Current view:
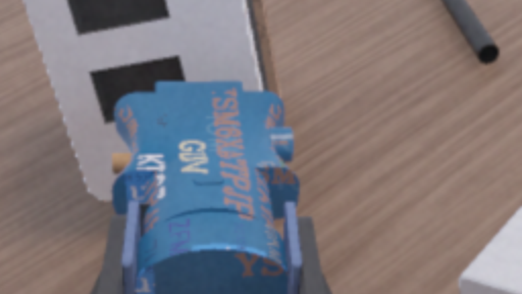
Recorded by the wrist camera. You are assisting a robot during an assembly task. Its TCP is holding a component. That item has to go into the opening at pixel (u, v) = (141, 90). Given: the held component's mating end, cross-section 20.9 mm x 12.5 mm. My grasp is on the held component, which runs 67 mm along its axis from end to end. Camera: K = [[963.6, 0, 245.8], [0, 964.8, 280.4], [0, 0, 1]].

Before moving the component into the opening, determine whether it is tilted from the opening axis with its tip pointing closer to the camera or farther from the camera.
closer

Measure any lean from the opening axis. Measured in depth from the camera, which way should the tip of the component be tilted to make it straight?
Away from the camera

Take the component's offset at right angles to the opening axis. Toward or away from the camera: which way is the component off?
Toward the camera

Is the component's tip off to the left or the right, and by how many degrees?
The left, 3.8°

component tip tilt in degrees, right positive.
-3.8

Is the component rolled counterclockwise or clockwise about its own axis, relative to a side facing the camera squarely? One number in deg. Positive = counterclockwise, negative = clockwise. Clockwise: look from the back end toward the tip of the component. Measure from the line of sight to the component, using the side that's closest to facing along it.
-3.6

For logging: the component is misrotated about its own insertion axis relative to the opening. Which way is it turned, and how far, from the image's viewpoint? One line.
clockwise 11.9 degrees

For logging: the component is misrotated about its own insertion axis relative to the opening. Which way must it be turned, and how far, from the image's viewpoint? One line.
counterclockwise 11.9 degrees

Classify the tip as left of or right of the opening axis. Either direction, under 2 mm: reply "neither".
right

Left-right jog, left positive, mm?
14.7 mm
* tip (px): [199, 102]
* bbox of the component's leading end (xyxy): [157, 80, 239, 123]
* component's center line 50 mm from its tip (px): [209, 232]
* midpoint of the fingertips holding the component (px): [212, 235]
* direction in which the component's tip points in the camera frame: [-0.08, -0.68, 0.73]
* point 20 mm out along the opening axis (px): [136, 127]
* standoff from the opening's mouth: 12.9 mm
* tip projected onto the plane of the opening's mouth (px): [199, 79]
